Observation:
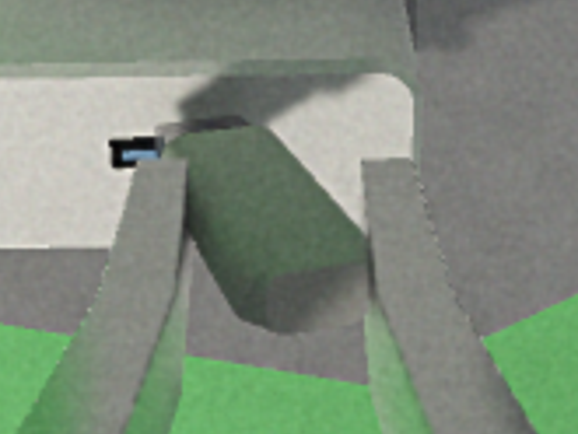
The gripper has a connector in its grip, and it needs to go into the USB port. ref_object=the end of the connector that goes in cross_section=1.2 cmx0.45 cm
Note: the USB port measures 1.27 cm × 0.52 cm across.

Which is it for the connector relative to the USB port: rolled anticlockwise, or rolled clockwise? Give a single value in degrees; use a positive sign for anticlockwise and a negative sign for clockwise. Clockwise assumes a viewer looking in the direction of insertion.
-1

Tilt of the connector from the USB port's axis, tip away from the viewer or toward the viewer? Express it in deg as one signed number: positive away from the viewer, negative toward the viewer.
16

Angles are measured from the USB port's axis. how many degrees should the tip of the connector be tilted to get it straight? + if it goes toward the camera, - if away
+16°

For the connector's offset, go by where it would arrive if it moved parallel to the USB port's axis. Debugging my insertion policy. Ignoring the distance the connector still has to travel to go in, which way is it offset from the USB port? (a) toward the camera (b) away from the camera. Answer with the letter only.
a

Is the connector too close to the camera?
Yes.

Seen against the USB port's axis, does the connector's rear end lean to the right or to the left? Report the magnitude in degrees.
right, 14°

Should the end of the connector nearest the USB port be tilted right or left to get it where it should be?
right

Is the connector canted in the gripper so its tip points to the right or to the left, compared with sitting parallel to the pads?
left

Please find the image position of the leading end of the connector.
x=199, y=134

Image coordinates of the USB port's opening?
x=156, y=152

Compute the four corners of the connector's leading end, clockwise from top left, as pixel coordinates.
x=154, y=124, x=241, y=113, x=242, y=144, x=156, y=156

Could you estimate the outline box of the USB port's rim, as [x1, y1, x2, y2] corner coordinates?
[108, 136, 202, 169]

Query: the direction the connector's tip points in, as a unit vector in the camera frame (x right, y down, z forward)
[-0.28, -0.25, 0.93]

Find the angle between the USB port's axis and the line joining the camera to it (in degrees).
34°

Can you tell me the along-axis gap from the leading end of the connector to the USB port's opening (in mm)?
2.1 mm

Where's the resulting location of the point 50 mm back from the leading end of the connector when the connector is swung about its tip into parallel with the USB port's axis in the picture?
x=180, y=398

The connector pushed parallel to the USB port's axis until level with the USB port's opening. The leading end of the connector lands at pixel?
x=199, y=126
